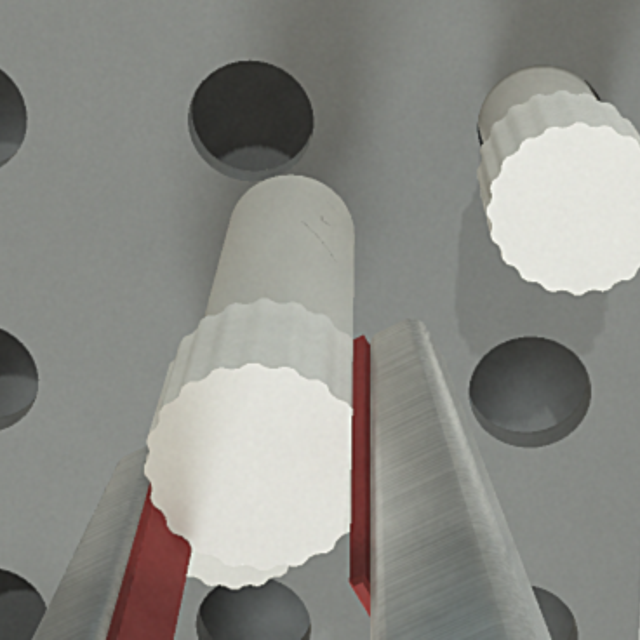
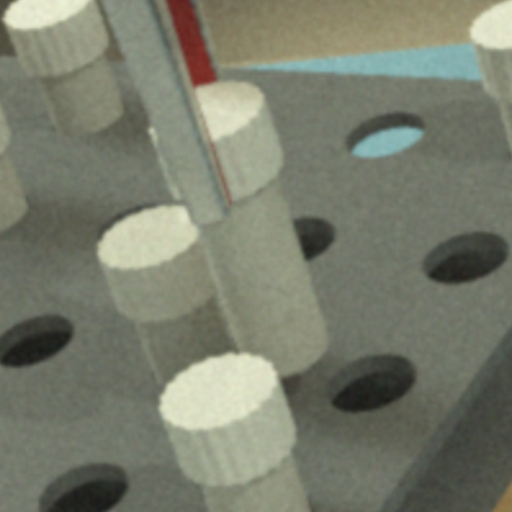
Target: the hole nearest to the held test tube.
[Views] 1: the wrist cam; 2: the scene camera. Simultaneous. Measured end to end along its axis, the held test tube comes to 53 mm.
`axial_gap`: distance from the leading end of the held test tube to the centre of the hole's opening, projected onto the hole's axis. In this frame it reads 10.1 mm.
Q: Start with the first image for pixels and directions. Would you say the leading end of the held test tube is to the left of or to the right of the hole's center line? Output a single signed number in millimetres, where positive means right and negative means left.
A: 8.4

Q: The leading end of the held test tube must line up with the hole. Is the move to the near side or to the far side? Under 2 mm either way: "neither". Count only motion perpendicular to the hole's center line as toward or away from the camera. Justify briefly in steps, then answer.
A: The first image: tip at (291, 231), hole at (250, 121)
The second image: tip at (287, 353), hole at (371, 382)
Let g be the gap along the axis, d the offset away from the first image's camera, and s the offset to the right in the first image
s ≈ 8.4 mm
In the first image it looks 12.4 mm out along the axis: 0.33 g + 0.94 d - 0.07 s = 12.4
In the second image it looks 9.7 mm out along the axis: 0.82 g + 0.43 d - 0.37 s = 9.7
Solving: g = 10.3 mm, d = 10.2 mm
Final answer: near side

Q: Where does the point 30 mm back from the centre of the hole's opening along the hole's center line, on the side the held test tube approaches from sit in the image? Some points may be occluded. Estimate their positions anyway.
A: (227, 204)

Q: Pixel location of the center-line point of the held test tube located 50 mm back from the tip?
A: (260, 452)

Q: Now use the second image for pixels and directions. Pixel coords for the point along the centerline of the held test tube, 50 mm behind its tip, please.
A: (210, 125)

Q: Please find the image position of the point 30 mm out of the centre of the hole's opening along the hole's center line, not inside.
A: (329, 250)

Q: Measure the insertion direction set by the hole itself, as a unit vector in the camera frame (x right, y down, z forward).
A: [0.25, 0.80, 0.54]

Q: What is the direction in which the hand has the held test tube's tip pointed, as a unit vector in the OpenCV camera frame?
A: [0.25, 0.80, 0.54]

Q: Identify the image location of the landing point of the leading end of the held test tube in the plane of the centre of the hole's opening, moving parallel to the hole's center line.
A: (301, 396)

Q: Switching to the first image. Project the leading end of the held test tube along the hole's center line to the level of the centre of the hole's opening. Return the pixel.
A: (295, 202)

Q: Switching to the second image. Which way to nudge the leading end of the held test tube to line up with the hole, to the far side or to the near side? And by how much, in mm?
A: near side, 2.7 mm

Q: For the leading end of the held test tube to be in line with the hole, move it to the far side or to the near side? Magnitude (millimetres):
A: near side, 2.7 mm
